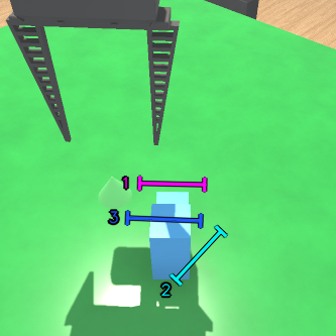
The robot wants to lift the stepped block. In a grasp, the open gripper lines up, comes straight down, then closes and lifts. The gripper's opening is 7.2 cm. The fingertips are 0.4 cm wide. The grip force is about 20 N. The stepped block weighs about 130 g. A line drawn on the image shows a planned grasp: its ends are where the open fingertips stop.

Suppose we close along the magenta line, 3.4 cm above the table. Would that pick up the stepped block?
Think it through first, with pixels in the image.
Open fingertips: (139, 183) and (204, 184)
Way in: clear.
Between the pads: nothing. They close 1.6 cm short of it.
Answer: No
